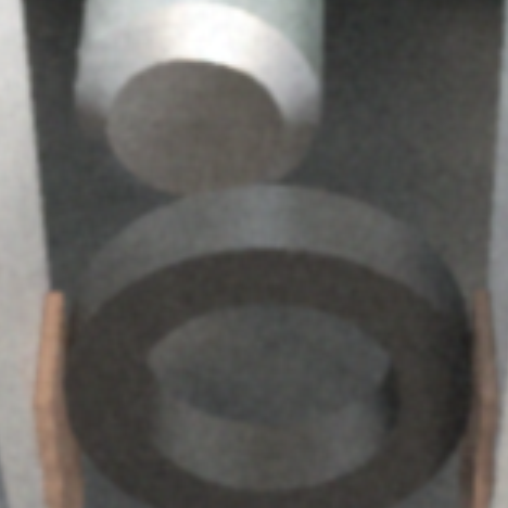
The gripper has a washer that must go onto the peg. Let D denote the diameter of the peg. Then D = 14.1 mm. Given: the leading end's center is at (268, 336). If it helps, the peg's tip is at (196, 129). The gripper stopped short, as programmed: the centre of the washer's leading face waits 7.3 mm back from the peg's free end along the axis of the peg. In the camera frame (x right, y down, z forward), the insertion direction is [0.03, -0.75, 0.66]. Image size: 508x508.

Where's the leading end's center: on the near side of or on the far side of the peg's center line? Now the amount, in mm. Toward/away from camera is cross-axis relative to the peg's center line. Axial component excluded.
far side, 8.9 mm
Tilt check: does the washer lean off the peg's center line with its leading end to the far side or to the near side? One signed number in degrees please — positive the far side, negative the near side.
0
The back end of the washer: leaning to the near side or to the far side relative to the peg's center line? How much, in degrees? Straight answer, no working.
0 degrees
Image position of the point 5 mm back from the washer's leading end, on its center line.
(268, 398)
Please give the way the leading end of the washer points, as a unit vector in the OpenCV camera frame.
[0.01, -0.75, 0.66]
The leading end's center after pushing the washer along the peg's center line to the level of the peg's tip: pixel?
(272, 251)
